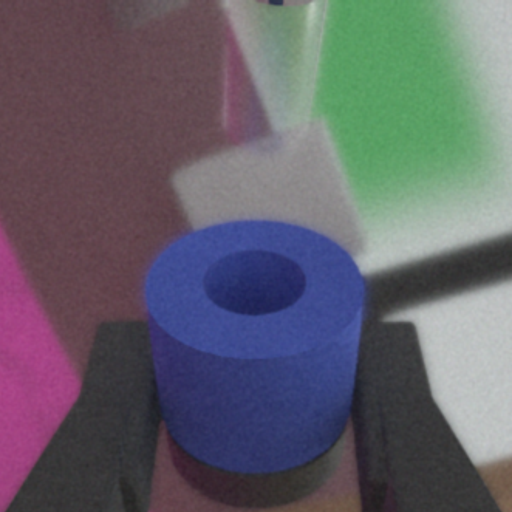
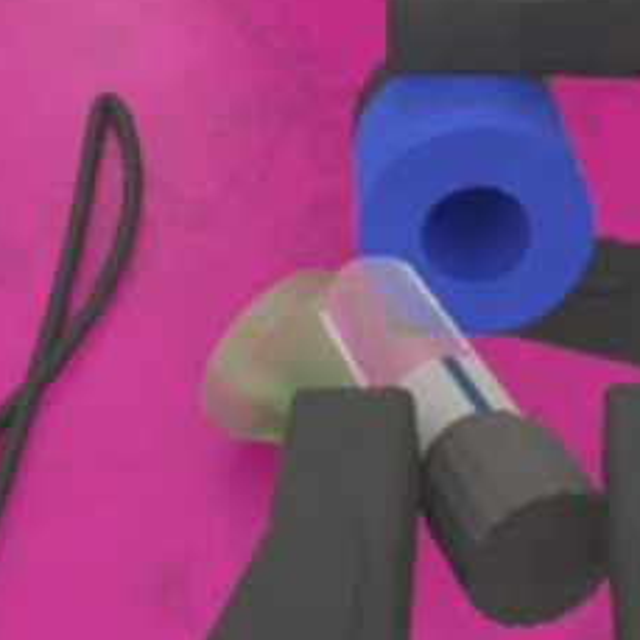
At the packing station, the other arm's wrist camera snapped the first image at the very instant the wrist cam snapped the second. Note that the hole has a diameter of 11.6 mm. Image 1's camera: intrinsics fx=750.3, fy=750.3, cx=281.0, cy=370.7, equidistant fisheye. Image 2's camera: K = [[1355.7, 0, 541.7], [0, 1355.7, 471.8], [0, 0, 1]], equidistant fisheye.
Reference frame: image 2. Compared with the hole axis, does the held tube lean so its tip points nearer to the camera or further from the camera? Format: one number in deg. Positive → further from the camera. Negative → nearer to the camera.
2
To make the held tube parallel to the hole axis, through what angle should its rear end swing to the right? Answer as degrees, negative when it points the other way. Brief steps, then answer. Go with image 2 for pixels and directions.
Tip at (369, 298)
30 mm back along its center line: (487, 474)
If it were straight, that would be at (384, 508)
The difference has a component of 106.3 px to the right
At about 13.06 px/mm, that's 106.3 / 13.06 = 8.1 mm
Its rear end leans asin(8.1 / 30) = 16° that way, so its tip points to the left
Answer: -16
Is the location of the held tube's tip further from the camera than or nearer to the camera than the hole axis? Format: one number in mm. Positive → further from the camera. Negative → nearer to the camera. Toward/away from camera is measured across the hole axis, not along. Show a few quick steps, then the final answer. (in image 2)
Image 2: tip at (369, 298), hole at (476, 235)
Image 1: tip at (265, 128), hole at (254, 280)
Let g be the gap along the axis, d the offset away from image 2's camera, and s the offset to the right in image 2
s ≈ -11.2 mm
In image 2 it looks 3.8 mm out along the axis: 0.5 g + 0.86 d + 0.07 s = 3.8
In image 1 it looks 17.4 mm out along the axis: 0.78 g - 0.06 d - 0.63 s = 17.4
Solving: g = 13.1 mm, d = -2.3 mm
Answer: -2.3
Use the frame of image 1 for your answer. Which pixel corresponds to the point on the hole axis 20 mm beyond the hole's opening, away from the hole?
(253, 120)
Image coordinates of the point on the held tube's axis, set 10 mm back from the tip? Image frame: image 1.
(271, 60)
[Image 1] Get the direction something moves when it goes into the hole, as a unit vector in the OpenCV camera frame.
[-0.02, 0.70, 0.72]
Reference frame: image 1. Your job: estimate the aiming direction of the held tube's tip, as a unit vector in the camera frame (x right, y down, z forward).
[-0.08, 0.48, 0.87]
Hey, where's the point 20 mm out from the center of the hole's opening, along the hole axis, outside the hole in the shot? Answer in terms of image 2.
(498, 344)
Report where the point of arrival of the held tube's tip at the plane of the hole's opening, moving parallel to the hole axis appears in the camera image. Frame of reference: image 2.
(365, 230)
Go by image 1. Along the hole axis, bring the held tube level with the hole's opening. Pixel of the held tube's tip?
(264, 222)
